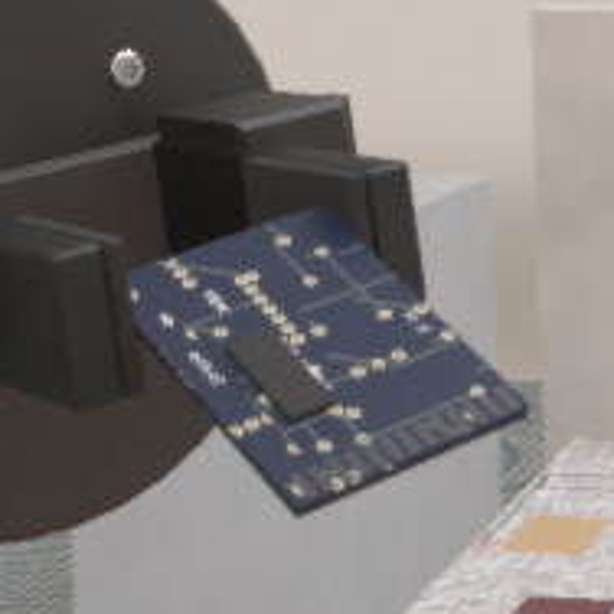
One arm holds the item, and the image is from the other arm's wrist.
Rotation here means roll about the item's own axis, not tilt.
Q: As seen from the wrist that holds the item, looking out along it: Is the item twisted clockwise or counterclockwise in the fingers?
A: Clockwise

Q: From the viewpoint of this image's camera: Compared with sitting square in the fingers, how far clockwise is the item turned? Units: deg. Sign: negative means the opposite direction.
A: -5

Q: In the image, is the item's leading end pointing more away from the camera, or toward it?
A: Toward

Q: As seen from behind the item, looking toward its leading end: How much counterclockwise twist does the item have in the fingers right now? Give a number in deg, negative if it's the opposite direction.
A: -5

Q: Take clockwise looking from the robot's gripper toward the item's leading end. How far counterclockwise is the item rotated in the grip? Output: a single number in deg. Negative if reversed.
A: -5
